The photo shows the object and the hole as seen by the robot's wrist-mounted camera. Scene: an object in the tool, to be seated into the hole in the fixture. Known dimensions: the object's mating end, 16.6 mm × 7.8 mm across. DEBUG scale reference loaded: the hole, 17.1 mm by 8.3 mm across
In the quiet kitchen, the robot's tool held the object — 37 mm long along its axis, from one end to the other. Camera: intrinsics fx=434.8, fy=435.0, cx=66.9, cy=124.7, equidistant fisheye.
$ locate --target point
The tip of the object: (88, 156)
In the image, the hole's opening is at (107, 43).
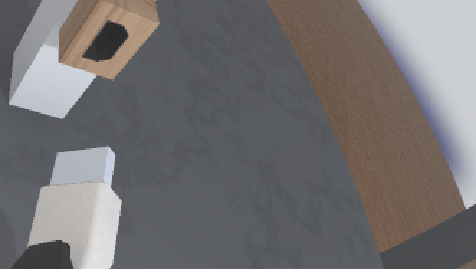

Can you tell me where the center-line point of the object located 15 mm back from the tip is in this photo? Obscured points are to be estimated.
(79, 203)

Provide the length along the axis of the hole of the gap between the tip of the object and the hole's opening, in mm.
36

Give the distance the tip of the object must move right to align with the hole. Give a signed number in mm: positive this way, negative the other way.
+7

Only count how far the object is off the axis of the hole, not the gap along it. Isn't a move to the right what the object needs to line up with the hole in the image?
Yes

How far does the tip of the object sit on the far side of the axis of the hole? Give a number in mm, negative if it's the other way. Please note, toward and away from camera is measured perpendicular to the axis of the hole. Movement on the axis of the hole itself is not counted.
+9

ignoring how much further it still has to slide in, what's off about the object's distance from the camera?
it's too far

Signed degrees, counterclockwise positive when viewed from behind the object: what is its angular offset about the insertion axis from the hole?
-36

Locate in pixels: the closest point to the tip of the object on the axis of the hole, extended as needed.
(114, 137)

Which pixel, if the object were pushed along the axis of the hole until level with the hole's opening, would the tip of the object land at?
(85, 64)

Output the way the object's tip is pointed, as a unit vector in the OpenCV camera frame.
[0.18, -0.81, 0.55]

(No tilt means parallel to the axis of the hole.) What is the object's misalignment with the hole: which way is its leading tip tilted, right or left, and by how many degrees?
Right, 10 degrees
